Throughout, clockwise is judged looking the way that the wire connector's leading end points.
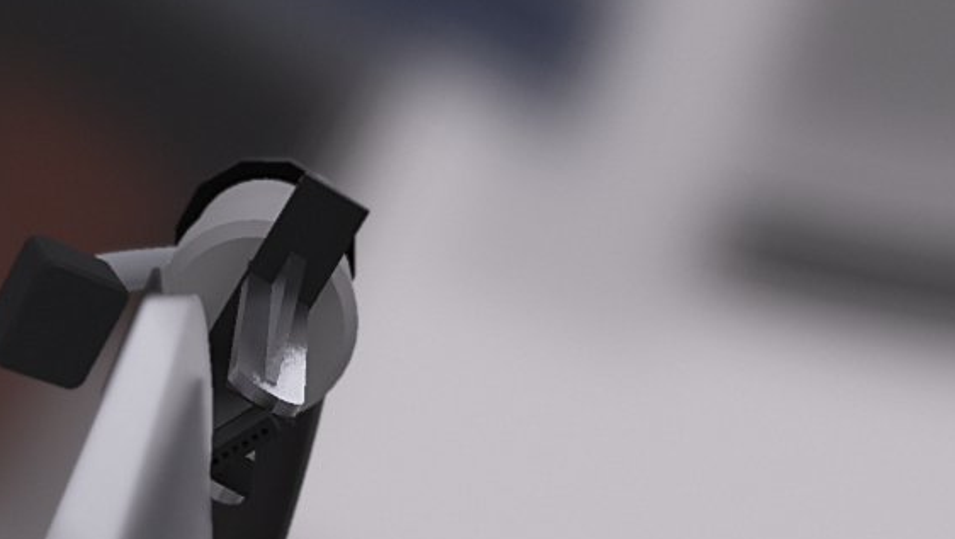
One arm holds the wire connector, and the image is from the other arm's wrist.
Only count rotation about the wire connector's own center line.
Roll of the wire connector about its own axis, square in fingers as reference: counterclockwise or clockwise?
Counterclockwise
